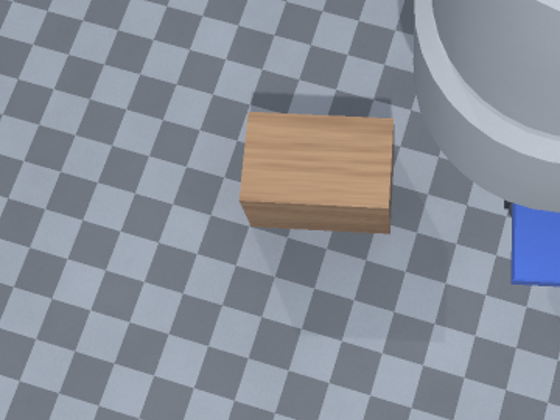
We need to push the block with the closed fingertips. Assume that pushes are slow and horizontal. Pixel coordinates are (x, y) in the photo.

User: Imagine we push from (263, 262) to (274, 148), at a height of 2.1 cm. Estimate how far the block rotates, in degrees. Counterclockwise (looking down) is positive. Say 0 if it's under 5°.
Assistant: -52
